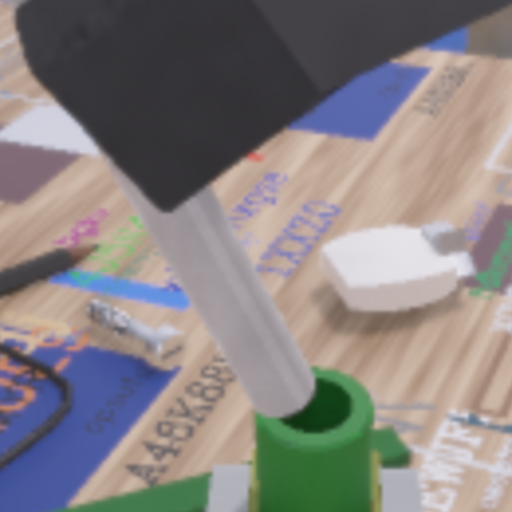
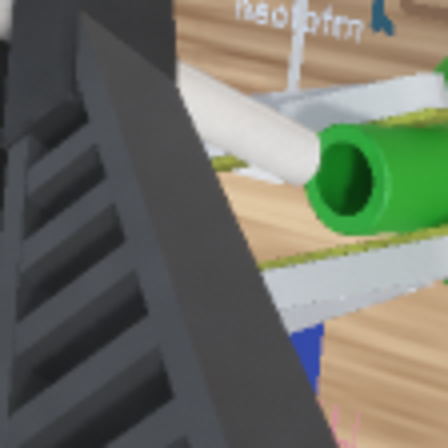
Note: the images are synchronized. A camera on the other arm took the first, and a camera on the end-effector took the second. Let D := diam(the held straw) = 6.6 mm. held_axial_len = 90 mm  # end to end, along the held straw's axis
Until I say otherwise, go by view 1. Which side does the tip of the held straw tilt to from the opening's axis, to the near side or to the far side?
far side
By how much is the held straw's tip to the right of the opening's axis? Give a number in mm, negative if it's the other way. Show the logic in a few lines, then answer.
Tip at (282,389), opening at (313,404)
Gap along the axis ≈ 4.7 mm
Pushed straight in, it lands at (284,424)
Its miss has a component of 29.7 px left
Scale that way ≈ 10.0 px/mm
Offset = 29.7 / 10.0 = 3.0 mm
Answer: -3.0
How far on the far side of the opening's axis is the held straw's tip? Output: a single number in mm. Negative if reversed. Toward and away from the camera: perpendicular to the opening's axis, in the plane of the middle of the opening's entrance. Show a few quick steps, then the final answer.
View 1: tip at (282,389), opening at (313,404)
View 2: tip at (300,156), opening at (344,178)
Let g be the gap along the axis, d the offset away from view 1's camera, and s the offset to the right in view 1
s ≈ -3.0 mm
In view 1 it looks 1.5 mm out along the axis: 0.72 g + 0.69 d + 0.01 s = 1.5
In view 2 it looks 5.2 mm out along the axis: 0.5 g - 0.85 d - 0.18 s = 5.2
Solving: g = 4.7 mm, d = -2.7 mm
Answer: -2.7
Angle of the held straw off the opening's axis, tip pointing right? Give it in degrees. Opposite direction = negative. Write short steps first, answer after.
Tip at (282,389)
20 mm back along its center line: (203,251)
If it were straight, that would be at (277,222)
The difference has a component of 74.0 px left
At about 11.43 px/mm, that's 74.0 / 11.43 = 6.5 mm
Its rear end leans asin(6.5 / 20) = 19° that way, so its tip points right
Answer: 19
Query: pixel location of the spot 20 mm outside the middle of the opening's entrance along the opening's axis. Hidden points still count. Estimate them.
(311,246)
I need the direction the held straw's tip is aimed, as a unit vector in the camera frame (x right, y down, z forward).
[0.37, 0.67, 0.64]
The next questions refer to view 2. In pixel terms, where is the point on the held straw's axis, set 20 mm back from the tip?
(186,97)
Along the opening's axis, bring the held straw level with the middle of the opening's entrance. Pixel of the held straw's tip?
(320,156)
